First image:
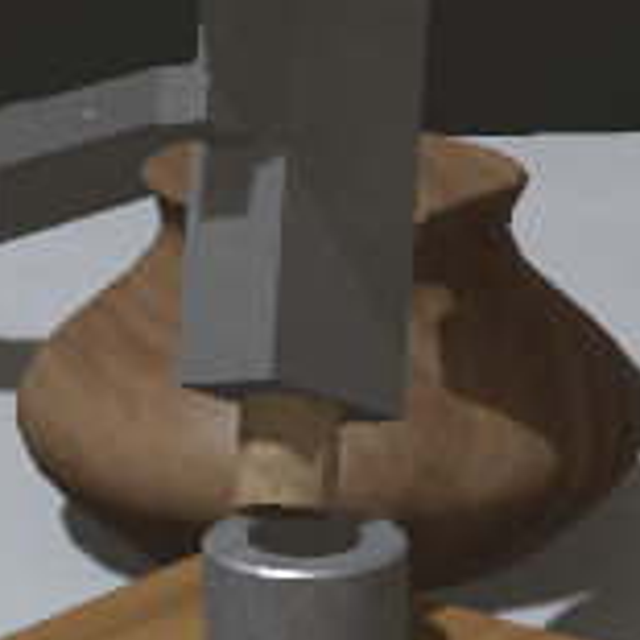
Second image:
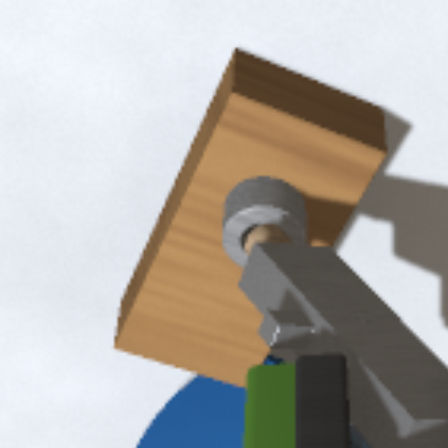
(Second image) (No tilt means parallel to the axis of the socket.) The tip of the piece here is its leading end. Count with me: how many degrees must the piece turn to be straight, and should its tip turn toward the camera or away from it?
5 degrees, toward the camera.

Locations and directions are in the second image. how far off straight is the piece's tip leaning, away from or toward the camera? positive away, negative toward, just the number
+5°

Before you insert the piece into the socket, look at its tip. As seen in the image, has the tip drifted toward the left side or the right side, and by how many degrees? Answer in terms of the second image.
The left side, 29 degrees

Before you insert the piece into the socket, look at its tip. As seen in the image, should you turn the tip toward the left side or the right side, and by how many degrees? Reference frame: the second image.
The right side, 29 degrees

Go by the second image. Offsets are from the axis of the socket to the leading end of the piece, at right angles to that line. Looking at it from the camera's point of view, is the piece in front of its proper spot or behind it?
front

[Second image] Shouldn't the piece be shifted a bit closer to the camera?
No

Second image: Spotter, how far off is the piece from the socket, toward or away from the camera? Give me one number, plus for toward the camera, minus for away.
+2 mm
